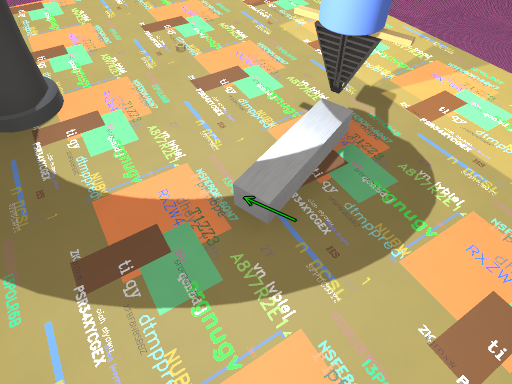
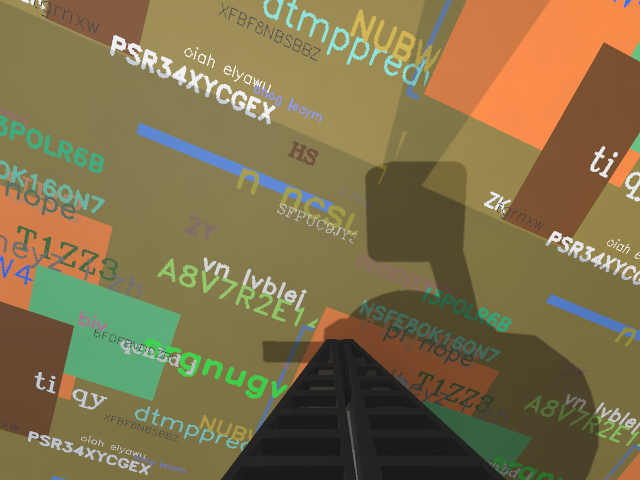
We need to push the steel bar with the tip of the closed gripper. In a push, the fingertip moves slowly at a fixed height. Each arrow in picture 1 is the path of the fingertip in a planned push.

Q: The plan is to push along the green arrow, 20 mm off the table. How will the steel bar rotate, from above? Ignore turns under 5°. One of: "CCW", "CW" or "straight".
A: CW
